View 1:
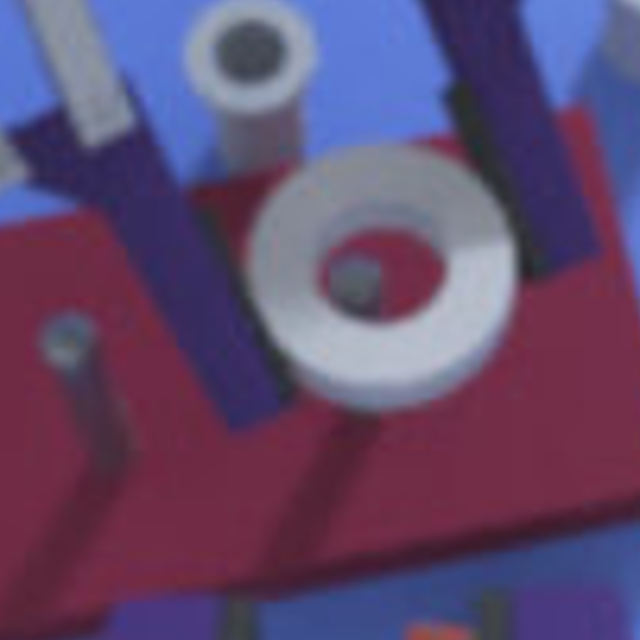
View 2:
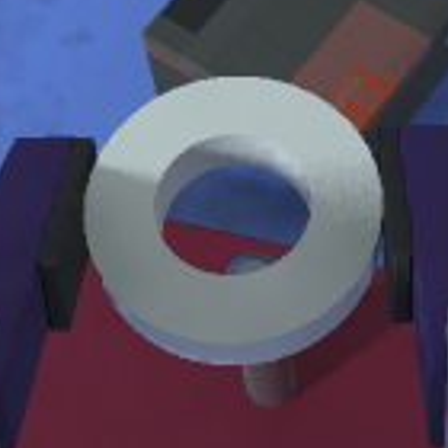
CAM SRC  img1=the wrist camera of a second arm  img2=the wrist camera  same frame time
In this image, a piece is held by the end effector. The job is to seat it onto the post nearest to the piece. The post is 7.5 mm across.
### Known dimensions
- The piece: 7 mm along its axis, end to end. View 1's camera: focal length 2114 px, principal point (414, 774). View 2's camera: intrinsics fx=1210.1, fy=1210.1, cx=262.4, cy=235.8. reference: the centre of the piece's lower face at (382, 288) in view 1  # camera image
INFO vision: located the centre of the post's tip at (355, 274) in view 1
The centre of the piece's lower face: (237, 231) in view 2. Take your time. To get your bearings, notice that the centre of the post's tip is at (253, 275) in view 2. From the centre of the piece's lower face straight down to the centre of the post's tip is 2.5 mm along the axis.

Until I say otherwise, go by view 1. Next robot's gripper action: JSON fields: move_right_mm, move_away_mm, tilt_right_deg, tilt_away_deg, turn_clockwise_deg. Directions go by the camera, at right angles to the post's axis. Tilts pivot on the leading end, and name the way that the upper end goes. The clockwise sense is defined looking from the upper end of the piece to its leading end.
{"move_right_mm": -3.5, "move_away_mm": 3.7, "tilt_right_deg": 0, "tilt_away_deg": 0, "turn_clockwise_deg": 0}
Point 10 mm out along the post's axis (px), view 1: (351, 238)
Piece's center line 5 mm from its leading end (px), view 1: (381, 270)
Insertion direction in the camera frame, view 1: [0.02, 0.24, 0.97]
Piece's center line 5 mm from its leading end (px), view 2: (234, 212)
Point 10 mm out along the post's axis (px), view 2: (247, 239)
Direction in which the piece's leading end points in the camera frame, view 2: [0.05, 0.43, 0.90]
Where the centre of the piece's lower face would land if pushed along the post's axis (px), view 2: (238, 240)
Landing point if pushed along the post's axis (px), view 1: (383, 297)
